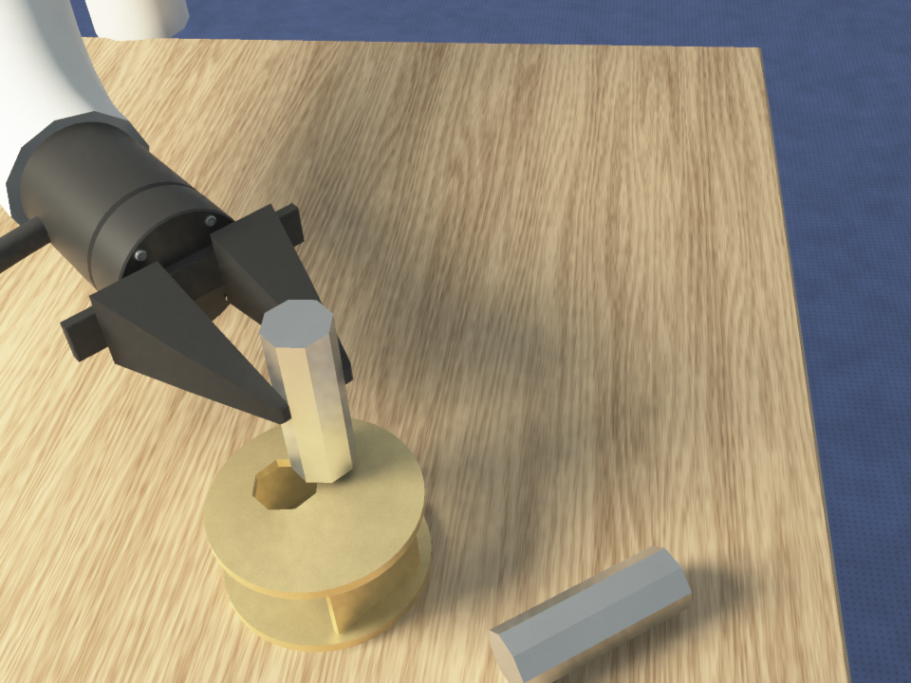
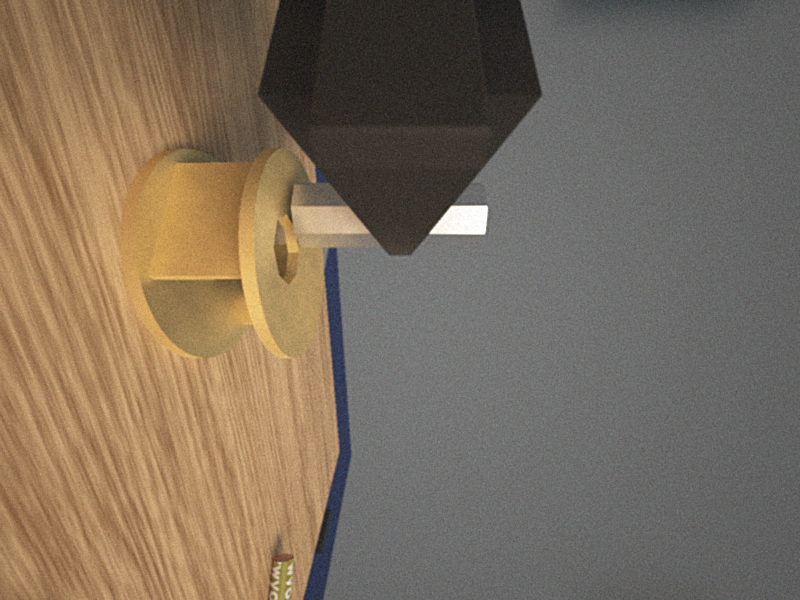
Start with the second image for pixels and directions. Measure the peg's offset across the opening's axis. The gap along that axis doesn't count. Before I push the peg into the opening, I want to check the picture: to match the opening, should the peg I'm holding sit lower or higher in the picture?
lower

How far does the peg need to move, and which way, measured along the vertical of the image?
14.4 mm toward the bottom

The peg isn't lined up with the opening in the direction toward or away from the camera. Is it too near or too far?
Too far

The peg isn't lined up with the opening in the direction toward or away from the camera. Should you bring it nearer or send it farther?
Nearer

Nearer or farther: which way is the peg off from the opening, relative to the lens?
Farther
